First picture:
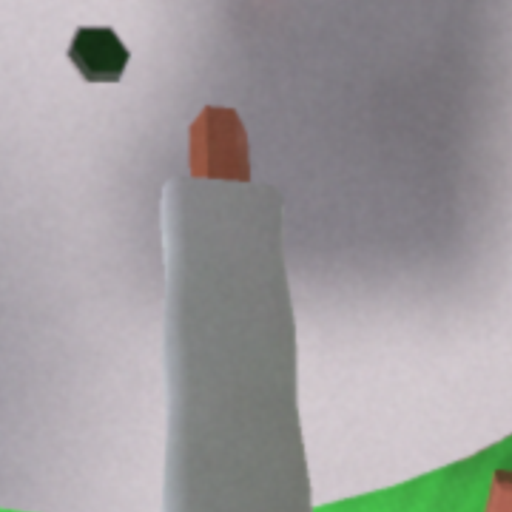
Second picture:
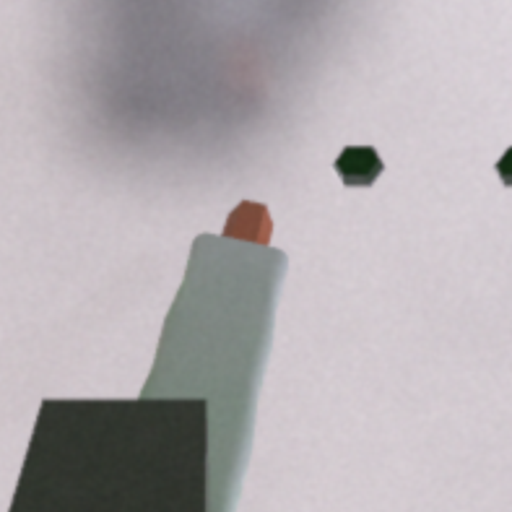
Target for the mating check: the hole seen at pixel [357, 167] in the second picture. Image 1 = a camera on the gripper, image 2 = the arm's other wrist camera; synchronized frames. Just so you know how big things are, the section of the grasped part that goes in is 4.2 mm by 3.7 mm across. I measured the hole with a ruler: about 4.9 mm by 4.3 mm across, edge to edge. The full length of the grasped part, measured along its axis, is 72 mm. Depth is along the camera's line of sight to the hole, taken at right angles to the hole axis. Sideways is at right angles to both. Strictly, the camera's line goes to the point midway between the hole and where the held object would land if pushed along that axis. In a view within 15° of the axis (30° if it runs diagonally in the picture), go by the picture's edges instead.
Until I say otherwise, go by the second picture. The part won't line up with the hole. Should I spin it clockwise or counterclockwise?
Spin it 10.0° counterclockwise.

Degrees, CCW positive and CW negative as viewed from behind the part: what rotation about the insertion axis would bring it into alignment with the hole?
10.0°

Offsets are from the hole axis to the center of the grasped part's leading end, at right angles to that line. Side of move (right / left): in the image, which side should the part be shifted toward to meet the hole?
Right

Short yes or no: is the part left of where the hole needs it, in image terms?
Yes

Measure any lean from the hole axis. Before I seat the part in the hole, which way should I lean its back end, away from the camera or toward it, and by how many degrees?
Away from the camera, by 9.8 degrees.

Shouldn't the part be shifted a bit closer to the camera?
No

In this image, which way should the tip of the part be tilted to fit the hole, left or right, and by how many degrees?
Left, 5.5 degrees

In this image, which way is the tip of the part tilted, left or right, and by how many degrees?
Right, 5.5 degrees

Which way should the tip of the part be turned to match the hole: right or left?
Left
